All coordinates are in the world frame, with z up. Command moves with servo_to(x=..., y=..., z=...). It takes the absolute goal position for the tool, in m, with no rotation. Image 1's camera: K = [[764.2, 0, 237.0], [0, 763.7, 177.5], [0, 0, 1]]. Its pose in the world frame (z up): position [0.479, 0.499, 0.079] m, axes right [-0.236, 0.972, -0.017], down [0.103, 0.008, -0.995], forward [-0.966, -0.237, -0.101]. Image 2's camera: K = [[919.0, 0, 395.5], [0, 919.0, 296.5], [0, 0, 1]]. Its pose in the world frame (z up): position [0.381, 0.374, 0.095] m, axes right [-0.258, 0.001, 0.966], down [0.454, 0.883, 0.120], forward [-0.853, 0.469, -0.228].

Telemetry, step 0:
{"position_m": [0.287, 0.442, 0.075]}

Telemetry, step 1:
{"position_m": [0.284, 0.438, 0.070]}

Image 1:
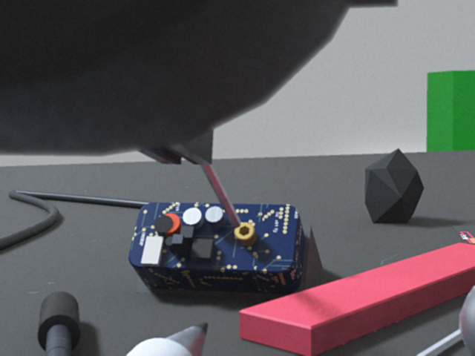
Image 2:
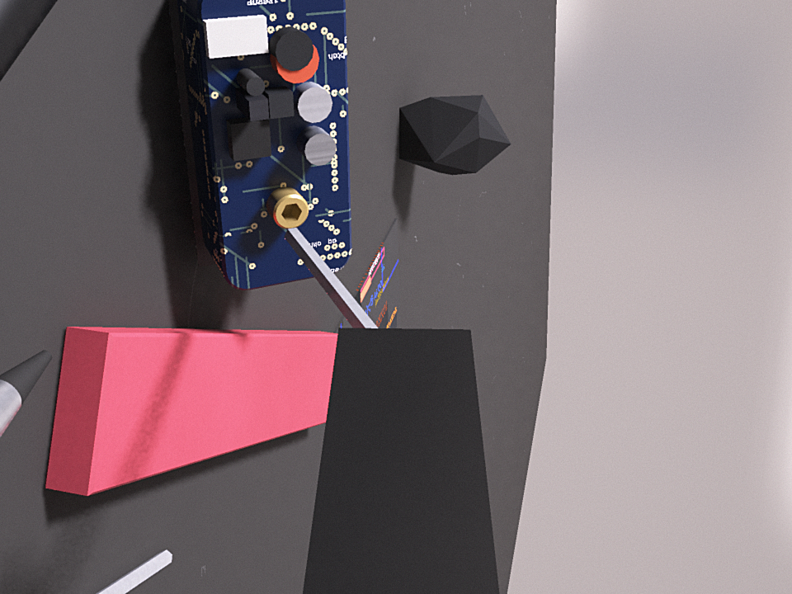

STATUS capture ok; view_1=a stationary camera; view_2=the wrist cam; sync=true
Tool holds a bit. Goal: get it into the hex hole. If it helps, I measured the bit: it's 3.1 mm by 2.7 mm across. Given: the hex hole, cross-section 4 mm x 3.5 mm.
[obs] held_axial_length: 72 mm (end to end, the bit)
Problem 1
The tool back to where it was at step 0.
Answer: servo_to(x=0.287, y=0.442, z=0.075)
